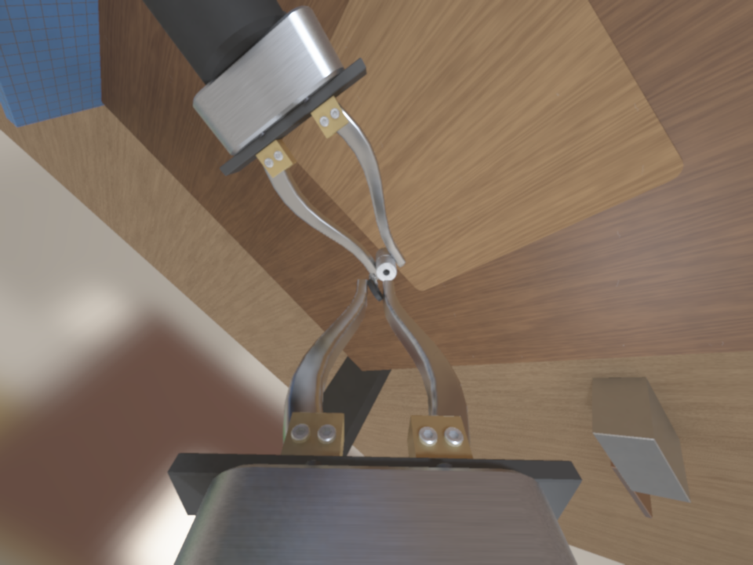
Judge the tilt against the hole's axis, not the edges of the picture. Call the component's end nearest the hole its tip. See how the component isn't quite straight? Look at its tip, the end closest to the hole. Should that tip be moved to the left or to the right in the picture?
Right
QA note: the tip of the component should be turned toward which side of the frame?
Right
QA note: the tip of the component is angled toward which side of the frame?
Left
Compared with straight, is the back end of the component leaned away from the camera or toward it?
Toward the camera
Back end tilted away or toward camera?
toward
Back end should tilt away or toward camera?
away
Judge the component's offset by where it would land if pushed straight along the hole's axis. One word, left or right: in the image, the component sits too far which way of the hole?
left
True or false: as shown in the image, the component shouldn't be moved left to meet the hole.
True
